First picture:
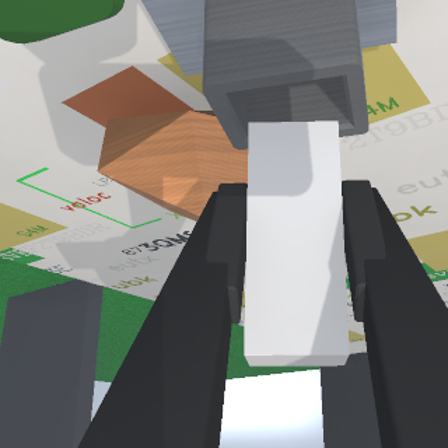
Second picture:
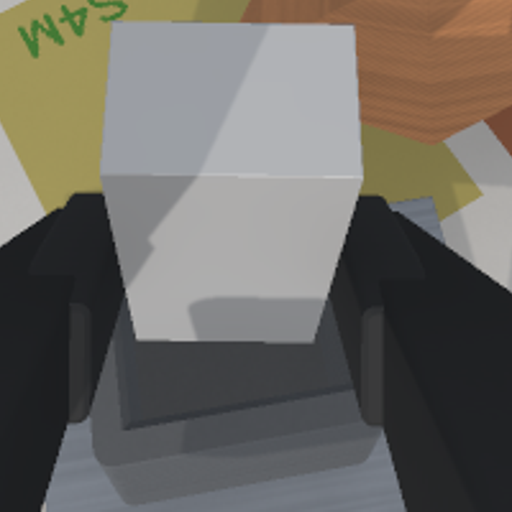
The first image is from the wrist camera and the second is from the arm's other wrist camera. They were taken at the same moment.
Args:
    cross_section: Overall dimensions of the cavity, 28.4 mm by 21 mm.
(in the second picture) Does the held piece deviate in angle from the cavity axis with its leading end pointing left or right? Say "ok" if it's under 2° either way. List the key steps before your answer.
Leading end at [225, 282]
50 mm back along its center line: [231, 125]
If it were straight, that would be at [219, 118]
The difference has a component of 11.7 px right
At about 11.08 px/mm, that's 11.7 / 11.08 = 1.1 mm
Its tail end leans asin(1.1 / 50) = 1° that way, so its leading end points left
Answer: ok

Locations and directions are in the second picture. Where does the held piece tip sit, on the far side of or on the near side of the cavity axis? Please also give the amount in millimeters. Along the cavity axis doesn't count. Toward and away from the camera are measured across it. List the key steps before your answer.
The second picture: leading end at [225, 282], cavity at [229, 315]
The first picture: leading end at [293, 137], cavity at [290, 111]
Let g be the gap along the axis, d the offset away from the second picture's camera, and s the offset to the right in the second picture
s ≈ -0.4 mm
In the second picture it looks 3.9 mm out along the axis: 0.26 g + 0.97 d = 3.9
In the first picture it looks 6.4 mm out along the axis: 0.83 g + 0.56 d + 0.02 s = 6.4
Solving: g = 6.1 mm, d = 2.4 mm
Answer: 2.4 mm to the far side

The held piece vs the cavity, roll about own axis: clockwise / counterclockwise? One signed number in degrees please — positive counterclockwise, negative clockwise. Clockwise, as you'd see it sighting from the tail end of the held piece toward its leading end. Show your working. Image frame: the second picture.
Across its leading end, its midline runs from [140, 281] to [311, 284]
Matched to the cavity, that would run from [140, 296] to [309, 269]
So it's rolled about 10° clockwise
Answer: -10
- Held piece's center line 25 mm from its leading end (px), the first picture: [295, 228]
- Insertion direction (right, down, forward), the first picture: [-0.02, -0.93, 0.36]
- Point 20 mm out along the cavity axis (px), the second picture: [228, 267]
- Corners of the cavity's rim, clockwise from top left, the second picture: [112, 253], [320, 219], [354, 380], [129, 420]
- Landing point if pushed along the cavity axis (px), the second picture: [226, 296]
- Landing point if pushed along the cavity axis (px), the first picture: [292, 116]

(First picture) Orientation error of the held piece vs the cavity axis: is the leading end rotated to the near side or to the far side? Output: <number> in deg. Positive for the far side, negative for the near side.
1
